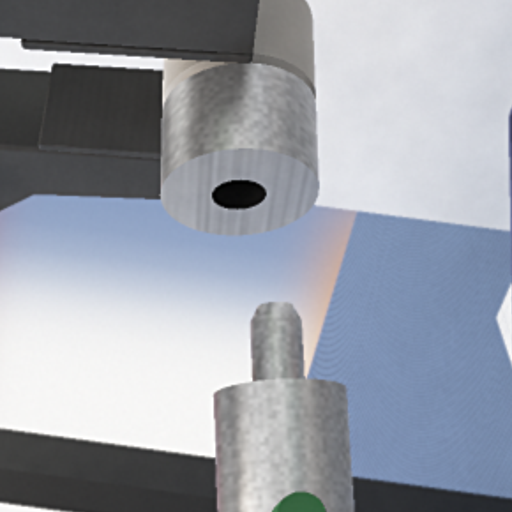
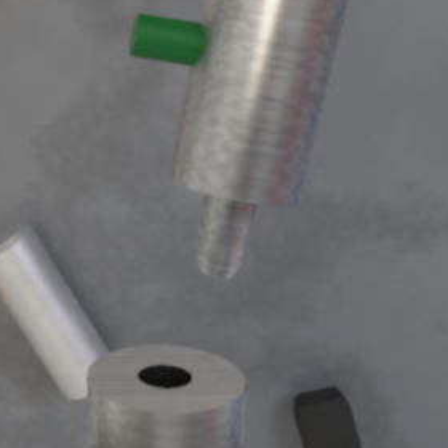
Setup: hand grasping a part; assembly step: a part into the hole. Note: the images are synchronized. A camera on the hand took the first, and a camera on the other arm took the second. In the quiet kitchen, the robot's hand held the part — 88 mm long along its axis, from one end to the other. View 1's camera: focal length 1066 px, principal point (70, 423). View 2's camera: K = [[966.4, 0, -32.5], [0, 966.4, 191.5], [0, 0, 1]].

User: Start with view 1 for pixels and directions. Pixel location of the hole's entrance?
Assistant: (238, 194)

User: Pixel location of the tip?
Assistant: (274, 306)

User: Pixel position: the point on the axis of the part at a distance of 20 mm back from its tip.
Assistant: (283, 483)

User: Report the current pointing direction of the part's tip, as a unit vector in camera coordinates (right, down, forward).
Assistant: [-0.02, -0.99, 0.17]

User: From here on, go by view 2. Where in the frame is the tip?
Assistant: (214, 272)

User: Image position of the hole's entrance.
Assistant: (164, 376)

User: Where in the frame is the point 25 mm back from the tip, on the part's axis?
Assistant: (263, 53)

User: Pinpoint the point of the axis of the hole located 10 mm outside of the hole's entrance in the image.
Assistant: (165, 292)

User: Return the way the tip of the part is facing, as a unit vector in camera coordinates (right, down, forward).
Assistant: [-0.15, 0.96, 0.21]

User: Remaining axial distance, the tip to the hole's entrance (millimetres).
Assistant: 10.7 mm

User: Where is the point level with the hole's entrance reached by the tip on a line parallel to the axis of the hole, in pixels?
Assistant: (212, 359)

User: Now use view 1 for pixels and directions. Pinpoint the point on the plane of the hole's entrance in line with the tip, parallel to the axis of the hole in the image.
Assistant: (273, 223)

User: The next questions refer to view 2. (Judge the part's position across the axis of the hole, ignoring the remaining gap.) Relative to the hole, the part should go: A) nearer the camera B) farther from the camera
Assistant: A

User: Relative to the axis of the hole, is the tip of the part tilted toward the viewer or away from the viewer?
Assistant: toward

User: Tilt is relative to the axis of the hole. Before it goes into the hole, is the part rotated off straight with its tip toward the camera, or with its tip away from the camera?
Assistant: It's rotated with its tip toward the camera.

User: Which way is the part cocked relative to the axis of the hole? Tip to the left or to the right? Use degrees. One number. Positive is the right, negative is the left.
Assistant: -10

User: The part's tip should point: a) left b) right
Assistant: b

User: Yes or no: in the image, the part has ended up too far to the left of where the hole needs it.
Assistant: No

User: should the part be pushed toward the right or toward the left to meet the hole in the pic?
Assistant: toward the left
